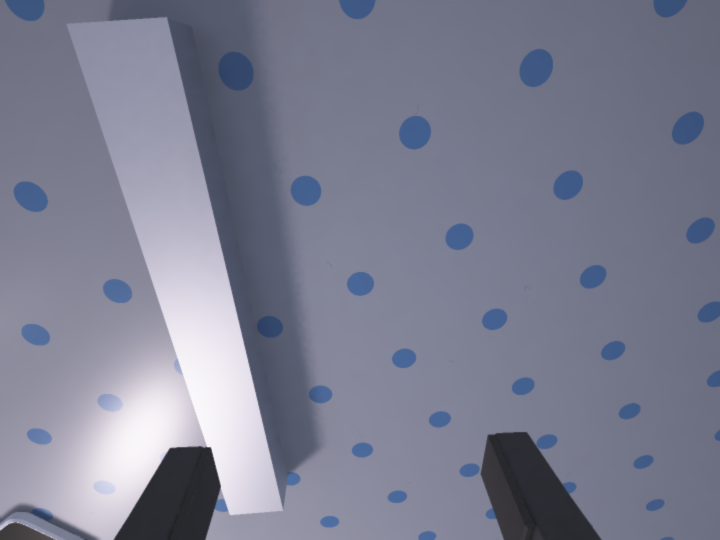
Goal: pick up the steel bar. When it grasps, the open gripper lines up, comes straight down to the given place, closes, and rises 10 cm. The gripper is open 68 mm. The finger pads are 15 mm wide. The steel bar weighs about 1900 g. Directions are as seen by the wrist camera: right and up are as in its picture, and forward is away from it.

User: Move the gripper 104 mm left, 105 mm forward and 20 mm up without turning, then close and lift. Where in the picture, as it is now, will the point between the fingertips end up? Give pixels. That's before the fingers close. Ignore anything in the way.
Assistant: (158, 324)

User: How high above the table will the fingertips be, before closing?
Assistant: 13 mm

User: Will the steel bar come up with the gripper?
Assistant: No.

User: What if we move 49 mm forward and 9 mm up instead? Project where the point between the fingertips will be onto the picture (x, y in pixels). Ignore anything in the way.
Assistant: (354, 375)
